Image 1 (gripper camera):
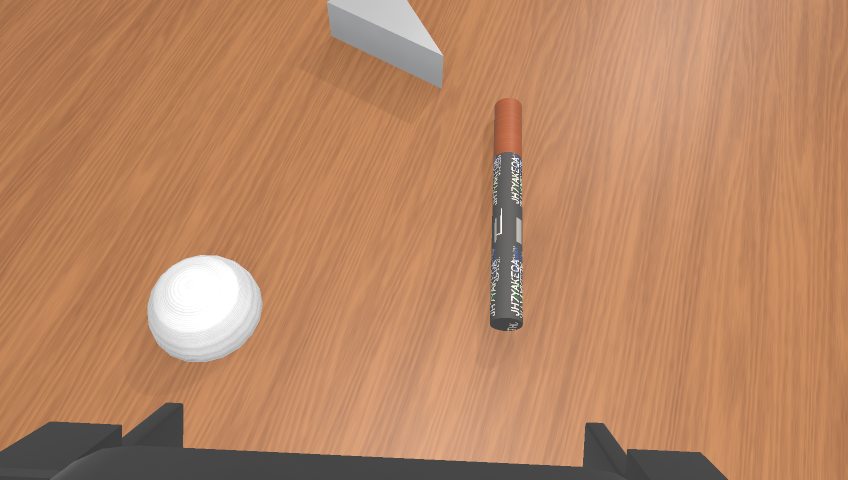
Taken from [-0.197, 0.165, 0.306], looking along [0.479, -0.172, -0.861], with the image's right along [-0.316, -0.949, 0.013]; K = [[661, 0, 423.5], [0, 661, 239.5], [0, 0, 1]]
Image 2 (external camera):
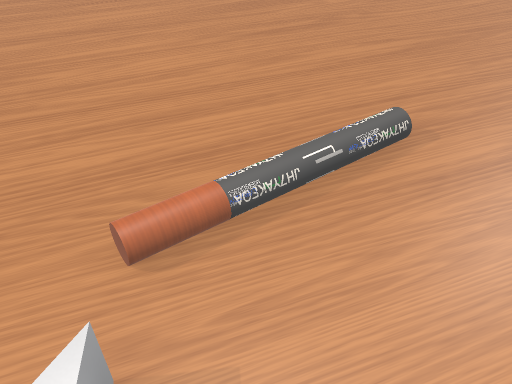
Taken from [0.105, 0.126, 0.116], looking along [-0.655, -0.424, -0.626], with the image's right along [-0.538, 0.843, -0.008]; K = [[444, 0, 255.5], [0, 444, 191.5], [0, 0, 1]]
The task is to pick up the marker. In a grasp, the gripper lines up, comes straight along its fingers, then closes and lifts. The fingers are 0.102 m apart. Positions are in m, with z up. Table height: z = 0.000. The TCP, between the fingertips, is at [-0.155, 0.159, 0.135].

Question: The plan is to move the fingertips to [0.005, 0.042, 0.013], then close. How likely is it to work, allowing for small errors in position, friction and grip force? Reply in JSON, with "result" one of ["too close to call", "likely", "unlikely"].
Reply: {"result": "likely"}

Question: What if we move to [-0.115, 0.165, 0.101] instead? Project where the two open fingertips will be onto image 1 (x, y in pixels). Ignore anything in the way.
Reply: [178, 346] and [490, 360]

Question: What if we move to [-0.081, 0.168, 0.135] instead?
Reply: [122, 209] and [454, 224]
